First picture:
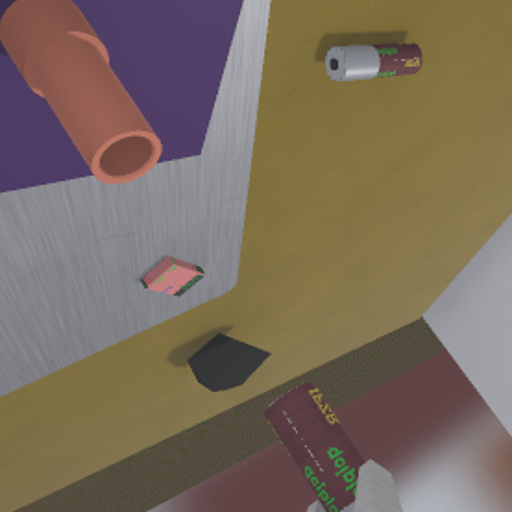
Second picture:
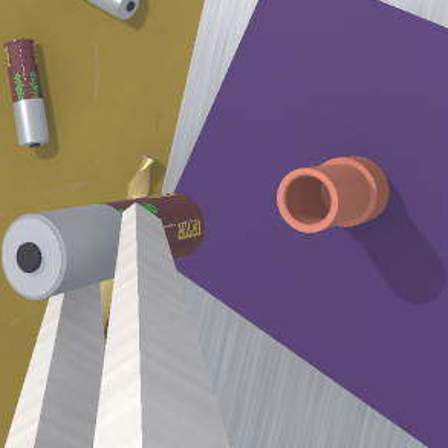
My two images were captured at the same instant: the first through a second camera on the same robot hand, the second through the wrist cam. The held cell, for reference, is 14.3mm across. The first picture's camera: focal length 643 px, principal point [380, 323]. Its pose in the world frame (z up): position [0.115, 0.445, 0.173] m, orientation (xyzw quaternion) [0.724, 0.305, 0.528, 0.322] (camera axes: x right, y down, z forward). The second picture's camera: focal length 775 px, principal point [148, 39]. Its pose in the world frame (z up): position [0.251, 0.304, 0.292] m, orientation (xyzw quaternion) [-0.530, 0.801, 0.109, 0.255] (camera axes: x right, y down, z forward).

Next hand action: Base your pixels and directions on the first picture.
Shift the held cell 0.8 mm left and 0.9 mm toward the camera. Then push it straight in.
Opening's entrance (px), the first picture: [127, 158]
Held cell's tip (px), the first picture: [288, 398]
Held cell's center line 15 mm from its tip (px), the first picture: [322, 449]
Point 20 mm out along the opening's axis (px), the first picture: [163, 213]
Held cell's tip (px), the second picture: [177, 225]
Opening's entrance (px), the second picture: [306, 200]
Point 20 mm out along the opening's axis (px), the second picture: [282, 205]
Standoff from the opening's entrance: 80.3 mm
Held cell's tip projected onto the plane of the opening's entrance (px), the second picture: [304, 197]
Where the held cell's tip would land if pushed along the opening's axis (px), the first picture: [131, 158]
